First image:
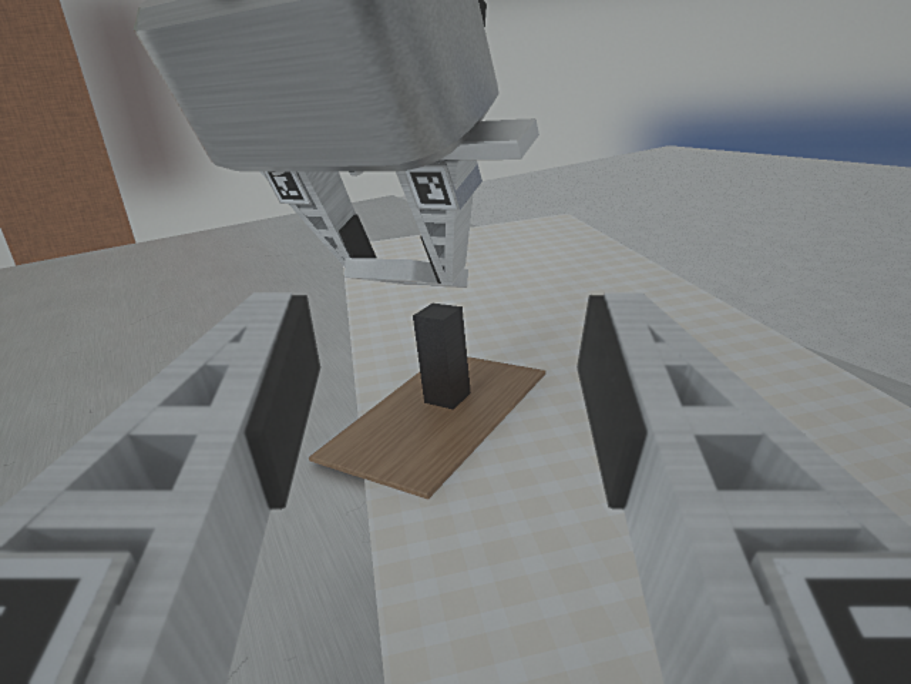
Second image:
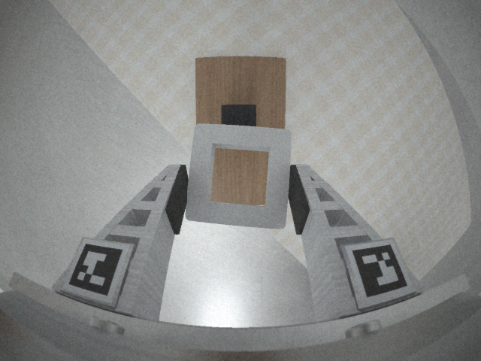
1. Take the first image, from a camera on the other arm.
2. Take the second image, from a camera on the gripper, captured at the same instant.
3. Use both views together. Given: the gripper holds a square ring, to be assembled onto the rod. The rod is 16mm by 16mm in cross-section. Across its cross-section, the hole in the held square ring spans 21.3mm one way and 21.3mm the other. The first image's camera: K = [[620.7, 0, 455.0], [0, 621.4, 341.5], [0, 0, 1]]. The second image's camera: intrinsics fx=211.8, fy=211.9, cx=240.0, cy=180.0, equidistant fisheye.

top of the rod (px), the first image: (437, 311)
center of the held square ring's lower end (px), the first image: (406, 282)
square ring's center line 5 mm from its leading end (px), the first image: (407, 270)
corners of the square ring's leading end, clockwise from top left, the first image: (342, 277), (412, 280), (468, 288), (401, 284)
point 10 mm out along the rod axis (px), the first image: (435, 289)
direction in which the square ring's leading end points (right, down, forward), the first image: [-0.08, 1.00, 0.05]
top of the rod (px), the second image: (238, 121)
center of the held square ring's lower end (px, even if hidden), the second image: (239, 176)
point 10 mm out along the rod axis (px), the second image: (238, 123)
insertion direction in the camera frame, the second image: [0.00, -0.33, 0.95]
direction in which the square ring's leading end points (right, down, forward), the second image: [0.05, 0.08, 1.00]
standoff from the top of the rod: 20.0 mm
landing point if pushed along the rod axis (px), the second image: (239, 163)
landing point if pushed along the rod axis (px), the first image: (412, 328)

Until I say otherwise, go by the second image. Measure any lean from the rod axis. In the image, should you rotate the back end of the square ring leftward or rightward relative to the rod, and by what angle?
Rightward, 3°

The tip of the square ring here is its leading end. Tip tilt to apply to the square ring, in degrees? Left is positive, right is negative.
+3°

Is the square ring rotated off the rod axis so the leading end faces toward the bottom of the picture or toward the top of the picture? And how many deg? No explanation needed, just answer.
23 deg down

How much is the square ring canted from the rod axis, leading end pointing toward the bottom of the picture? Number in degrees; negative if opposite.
23

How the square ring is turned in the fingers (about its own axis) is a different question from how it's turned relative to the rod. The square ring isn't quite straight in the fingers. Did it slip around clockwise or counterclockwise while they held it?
It slipped around clockwise, 5 degrees.

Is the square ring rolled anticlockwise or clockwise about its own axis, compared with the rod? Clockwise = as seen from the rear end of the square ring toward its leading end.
clockwise

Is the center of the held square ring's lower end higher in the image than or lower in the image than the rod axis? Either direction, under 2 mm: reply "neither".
lower

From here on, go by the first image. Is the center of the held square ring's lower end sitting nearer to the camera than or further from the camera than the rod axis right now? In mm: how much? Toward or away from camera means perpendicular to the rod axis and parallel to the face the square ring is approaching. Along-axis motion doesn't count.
16.2 mm nearer

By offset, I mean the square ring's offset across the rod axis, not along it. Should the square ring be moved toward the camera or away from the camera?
away from the camera
